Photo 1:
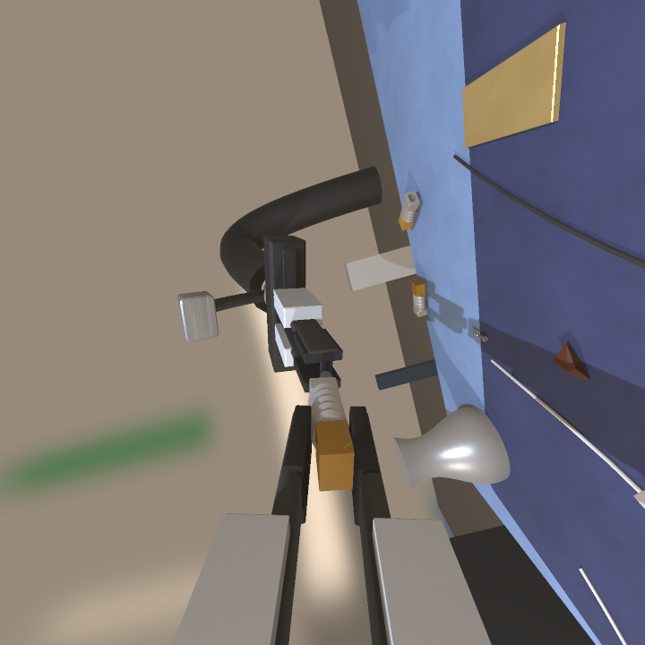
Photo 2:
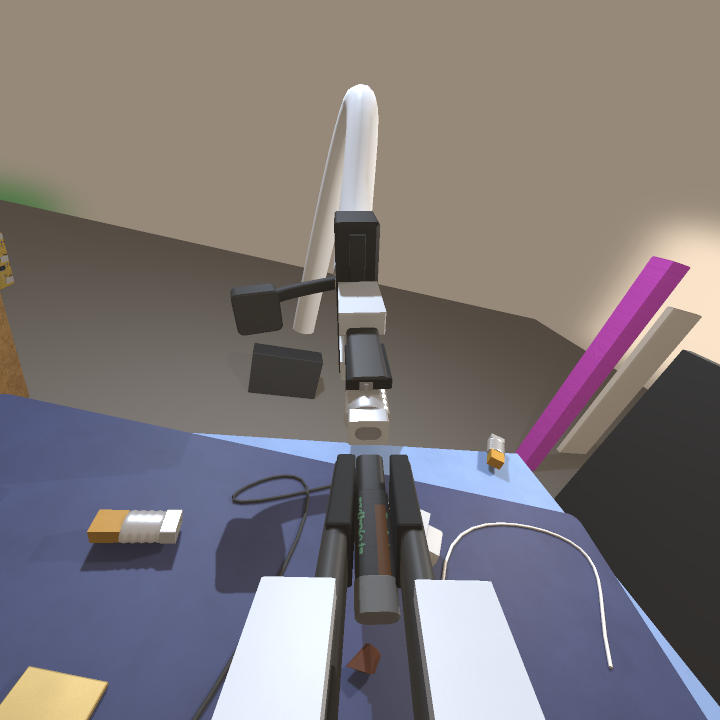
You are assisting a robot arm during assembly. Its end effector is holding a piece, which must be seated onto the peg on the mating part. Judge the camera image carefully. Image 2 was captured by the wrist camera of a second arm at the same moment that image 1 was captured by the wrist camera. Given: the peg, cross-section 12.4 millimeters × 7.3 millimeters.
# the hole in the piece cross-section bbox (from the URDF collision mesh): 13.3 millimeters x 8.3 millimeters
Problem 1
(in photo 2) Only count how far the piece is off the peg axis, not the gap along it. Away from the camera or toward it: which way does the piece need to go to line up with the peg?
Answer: away

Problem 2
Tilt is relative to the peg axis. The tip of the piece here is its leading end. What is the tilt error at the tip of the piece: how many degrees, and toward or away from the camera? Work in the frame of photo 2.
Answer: 7° toward the camera

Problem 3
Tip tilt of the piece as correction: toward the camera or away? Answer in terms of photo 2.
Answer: As correction, the tip should be tilted 7° away from the camera.
